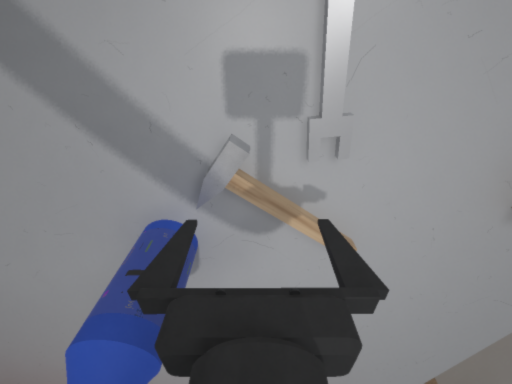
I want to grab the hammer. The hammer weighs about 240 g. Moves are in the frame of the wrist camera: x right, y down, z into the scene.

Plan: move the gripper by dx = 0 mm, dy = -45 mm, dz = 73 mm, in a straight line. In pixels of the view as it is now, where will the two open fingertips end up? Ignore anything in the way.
(215, 170) and (298, 169)

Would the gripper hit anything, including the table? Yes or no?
Yes

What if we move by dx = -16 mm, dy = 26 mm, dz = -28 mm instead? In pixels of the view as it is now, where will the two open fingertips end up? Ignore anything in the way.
(159, 269) and (304, 269)

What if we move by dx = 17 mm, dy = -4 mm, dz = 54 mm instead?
(229, 210) and (319, 209)

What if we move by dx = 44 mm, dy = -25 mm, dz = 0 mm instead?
(257, 186) and (378, 185)

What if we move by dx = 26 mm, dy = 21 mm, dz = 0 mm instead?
(233, 250) and (353, 249)

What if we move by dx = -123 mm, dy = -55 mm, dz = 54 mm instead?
(85, 157) and (175, 157)

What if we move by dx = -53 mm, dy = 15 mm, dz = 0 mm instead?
(124, 242) and (244, 241)

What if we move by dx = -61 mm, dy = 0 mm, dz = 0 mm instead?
(114, 221) and (234, 220)
